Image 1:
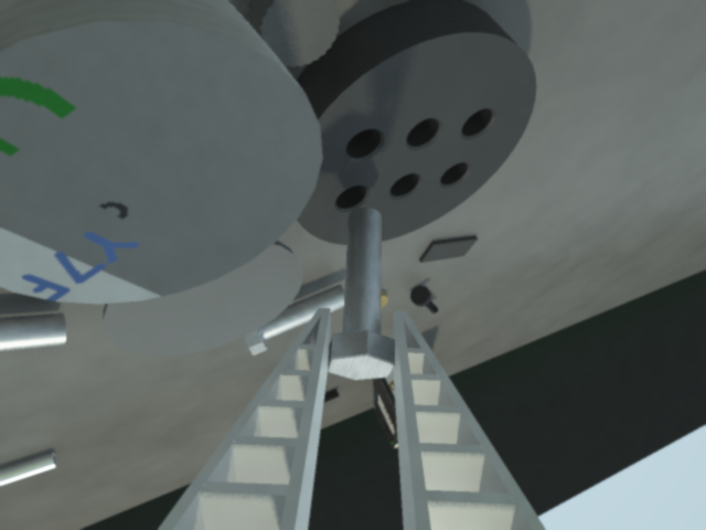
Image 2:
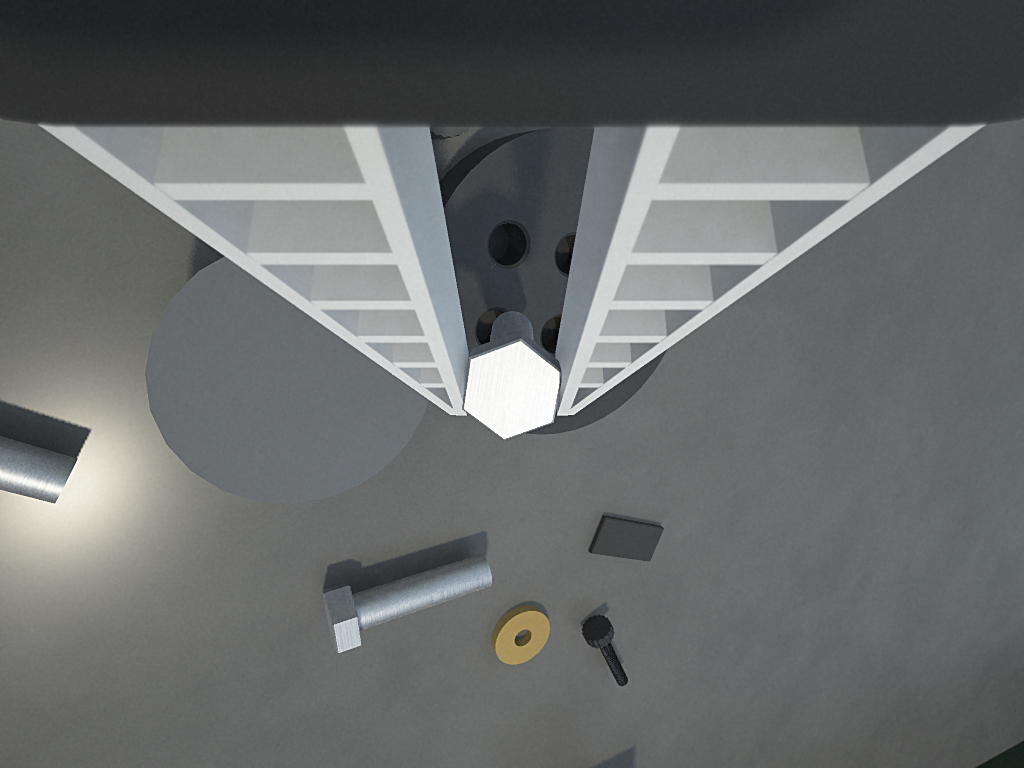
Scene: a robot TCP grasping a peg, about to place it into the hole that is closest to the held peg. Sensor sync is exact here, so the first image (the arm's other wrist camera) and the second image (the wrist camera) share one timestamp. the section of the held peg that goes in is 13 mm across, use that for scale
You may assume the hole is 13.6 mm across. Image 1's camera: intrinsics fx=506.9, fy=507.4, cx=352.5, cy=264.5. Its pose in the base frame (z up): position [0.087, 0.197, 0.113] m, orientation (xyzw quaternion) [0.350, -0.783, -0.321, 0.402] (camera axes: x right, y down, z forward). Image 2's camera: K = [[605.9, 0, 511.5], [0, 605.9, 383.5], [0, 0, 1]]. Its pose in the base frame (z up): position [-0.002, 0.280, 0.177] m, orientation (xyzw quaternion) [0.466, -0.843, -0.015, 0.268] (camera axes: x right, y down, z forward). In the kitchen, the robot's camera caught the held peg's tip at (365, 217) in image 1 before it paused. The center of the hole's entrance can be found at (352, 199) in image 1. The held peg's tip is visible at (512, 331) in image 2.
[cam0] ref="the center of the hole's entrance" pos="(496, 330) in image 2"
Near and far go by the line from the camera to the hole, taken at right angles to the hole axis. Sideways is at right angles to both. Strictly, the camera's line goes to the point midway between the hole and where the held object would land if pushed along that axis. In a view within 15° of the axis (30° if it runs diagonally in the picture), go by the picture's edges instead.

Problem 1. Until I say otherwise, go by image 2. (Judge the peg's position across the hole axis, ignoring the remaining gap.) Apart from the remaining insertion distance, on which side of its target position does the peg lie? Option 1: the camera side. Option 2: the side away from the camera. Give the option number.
1

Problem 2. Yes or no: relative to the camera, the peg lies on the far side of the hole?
No

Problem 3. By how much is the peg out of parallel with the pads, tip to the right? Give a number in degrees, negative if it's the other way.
0

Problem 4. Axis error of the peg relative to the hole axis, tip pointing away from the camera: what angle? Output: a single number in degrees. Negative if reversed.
+23

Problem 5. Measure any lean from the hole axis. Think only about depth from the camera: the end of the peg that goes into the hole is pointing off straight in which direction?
Away from the camera
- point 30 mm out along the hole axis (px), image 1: (384, 256)
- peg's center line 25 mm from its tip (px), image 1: (363, 273)
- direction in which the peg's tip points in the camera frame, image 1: [0.04, -0.85, 0.52]
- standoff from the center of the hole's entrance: 11.9 mm
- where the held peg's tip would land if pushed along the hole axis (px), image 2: (496, 324)
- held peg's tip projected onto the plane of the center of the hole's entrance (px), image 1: (352, 195)

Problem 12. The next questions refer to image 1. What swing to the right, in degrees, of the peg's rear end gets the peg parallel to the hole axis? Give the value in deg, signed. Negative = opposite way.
+25
